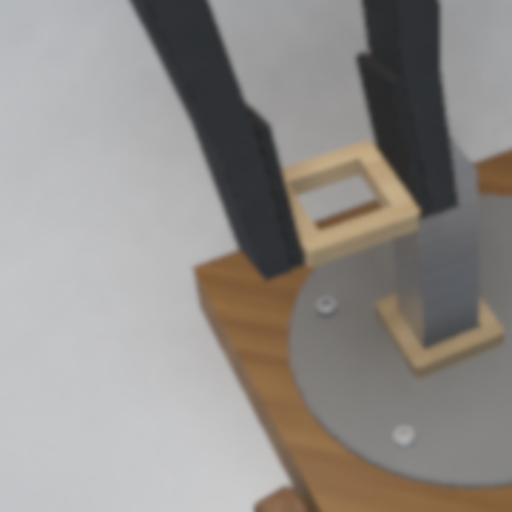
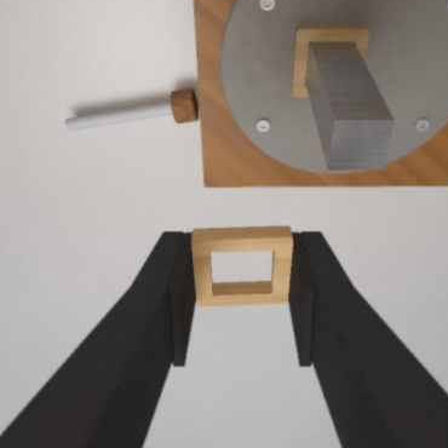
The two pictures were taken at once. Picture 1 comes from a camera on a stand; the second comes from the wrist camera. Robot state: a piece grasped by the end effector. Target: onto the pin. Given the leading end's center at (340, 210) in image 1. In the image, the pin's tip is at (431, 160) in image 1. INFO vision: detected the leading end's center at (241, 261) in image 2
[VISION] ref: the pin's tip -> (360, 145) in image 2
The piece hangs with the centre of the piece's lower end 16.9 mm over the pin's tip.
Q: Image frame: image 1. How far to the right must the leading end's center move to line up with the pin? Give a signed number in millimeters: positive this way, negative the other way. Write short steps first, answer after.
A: Leading end at (340, 210), pin at (431, 160)
Gap along the axis ≈ 16.9 mm
Pushed straight on, it lands at (346, 275)
Its miss has a component of 92.4 px to the left
Scale that way ≈ 5.21 px/mm
Offset = 92.4 / 5.21 = 17.7 mm
Answer: +17.7
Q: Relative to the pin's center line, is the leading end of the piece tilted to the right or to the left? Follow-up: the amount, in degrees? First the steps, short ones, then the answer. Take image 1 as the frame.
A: Leading end at (340, 210)
10 mm back along its center line: (338, 169)
If it were straight, that would be at (336, 169)
The difference has a component of 1.9 px to the right
At about 5.77 px/mm, that's 1.9 / 5.77 = 0.3 mm
Its rear end leans asin(0.3 / 10) = 2° that way, so its leading end points to the left
Answer: 2° left
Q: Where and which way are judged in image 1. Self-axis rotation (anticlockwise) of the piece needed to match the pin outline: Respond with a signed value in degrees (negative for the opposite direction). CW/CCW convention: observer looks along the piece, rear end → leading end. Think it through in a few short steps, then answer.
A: Across its leading end, its midline runs from (284, 229) to (395, 191)
Matched to the pin, that would run from (284, 229) to (395, 191)
So it's rolled about 0°
Answer: 0
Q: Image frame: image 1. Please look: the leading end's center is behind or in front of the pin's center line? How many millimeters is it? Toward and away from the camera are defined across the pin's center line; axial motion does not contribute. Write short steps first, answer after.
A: Image 1: leading end at (340, 210), pin at (431, 160)
Image 2: leading end at (241, 261), pin at (360, 145)
Let g be the gap along the axis, d the offset away from image 1's camera, and s the offset to the right in image 1
s ≈ -17.7 mm
In image 1 it looks -8.1 mm out along the axis: 0.73 g + 0.68 d + 0.03 s = -8.1
In image 2 it looks 15.0 mm out along the axis: 0.57 g - 0.55 d + 0.61 s = 15.0
Solving: g = 17.0 mm, d = -29.3 mm
Answer: 29.3 mm in front
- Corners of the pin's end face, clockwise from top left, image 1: (386, 151), (446, 129), (476, 169), (415, 192)
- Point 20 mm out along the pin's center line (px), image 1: (427, 84)
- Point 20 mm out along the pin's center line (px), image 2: (380, 199)
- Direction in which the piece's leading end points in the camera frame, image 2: [-0.05, -0.63, 0.78]
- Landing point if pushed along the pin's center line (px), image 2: (241, 213)
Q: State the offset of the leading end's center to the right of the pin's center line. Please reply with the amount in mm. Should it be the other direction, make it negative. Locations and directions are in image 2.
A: -31.1
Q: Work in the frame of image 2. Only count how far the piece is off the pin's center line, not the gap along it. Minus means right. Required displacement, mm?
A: -31.1 mm
